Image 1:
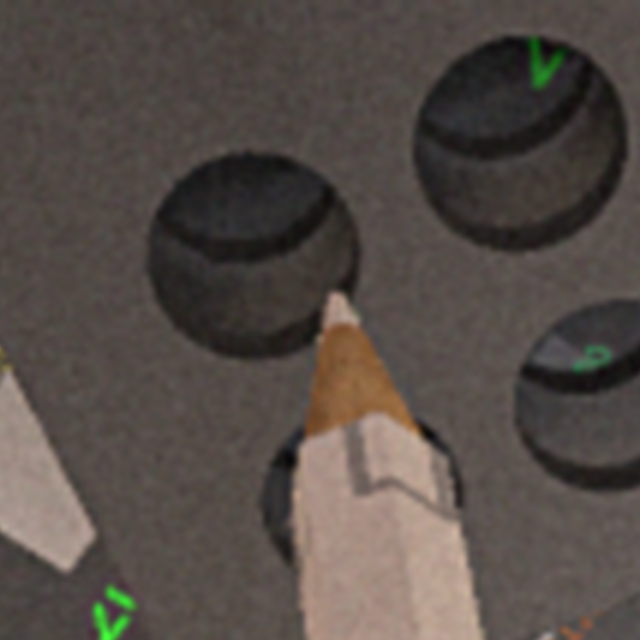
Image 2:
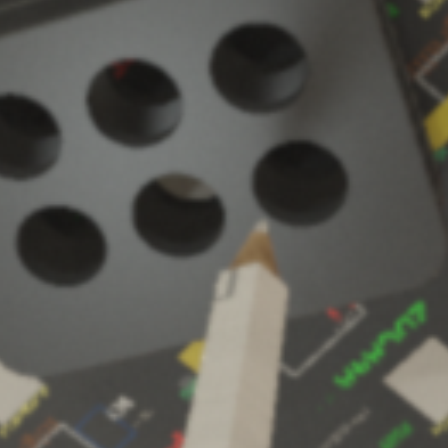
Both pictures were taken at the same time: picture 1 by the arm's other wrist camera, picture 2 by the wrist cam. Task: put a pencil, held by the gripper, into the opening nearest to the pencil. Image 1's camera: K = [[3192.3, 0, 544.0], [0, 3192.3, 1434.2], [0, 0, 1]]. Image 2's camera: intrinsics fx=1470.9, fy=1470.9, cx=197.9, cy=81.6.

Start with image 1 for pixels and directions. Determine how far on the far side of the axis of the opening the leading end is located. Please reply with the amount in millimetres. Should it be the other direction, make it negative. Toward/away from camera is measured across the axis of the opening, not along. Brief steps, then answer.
Image 1: leading end at x=336, y=299, opening at x=254, y=258
Image 2: leading end at x=262, y=223, opening at x=299, y=184
Let g be the gap along the axis, d the offset away from image 1's camera, and s the offset to the right in image 1
s ≈ 4.7 mm
In image 1 it looks 3.0 mm out along the axis: 0.4 g + 0.91 d - 0.02 s = 3.0
In image 2 it looks 5.9 mm out along the axis: 0.45 g - 0.88 d + 0.14 s = 5.9
Solving: g = 9.8 mm, d = -0.9 mm
So: -0.9
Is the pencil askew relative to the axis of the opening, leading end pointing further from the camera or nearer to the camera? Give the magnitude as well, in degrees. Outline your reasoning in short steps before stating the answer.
Leading end at x=336, y=299
30 mm back along its center line: x=381, y=565
If it were straight, that would be at x=380, y=534
The difference has a component of 31.0 px further from the camera
At about 16.29 px/mm, that's 31.0 / 16.29 = 1.9 mm
Its tail end leans asin(1.9 / 30) = 4° that way, so its leading end points nearer to the camera
So: 4° nearer
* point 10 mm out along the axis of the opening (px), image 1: x=264, y=326
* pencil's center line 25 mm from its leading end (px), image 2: x=248, y=309
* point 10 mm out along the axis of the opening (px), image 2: x=296, y=217
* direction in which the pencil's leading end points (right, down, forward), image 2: [0.11, -0.32, 0.94]
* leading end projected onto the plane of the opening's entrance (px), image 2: x=267, y=191
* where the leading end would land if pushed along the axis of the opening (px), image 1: x=324, y=232
